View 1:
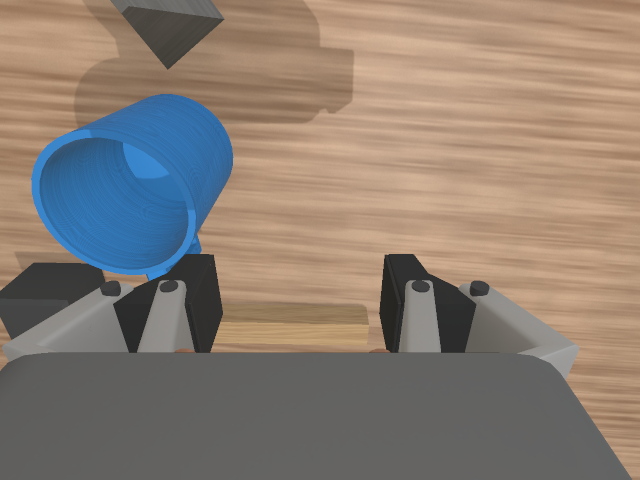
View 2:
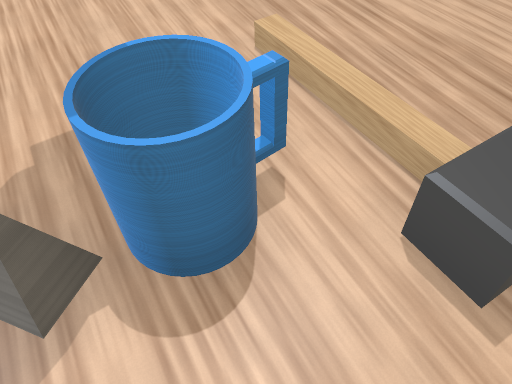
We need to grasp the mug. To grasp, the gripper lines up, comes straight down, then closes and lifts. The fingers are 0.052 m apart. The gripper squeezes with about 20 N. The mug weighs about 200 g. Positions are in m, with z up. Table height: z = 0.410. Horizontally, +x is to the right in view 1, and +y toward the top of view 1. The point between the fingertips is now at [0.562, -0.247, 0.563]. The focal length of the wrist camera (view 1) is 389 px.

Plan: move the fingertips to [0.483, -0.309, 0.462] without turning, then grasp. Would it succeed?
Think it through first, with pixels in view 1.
Open fingertips: [141, 269] and [224, 269]
Their height above the table: 0.052 m
Way in: clear.
The fingers overlap it by 0.026 m from their tips.
Width at the pads: 0.014 m
Once gripped, the pads press on it head-on.
Weight: about 200 g
Center of mass: [159, 182], 0.052 m horizontally from the middle of where it's gripped
The pads can hold that.
Answer: Yes.

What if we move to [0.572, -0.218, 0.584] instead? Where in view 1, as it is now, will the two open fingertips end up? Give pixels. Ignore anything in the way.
[221, 238] and [442, 237]

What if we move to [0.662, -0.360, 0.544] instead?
[454, 444] and [557, 444]
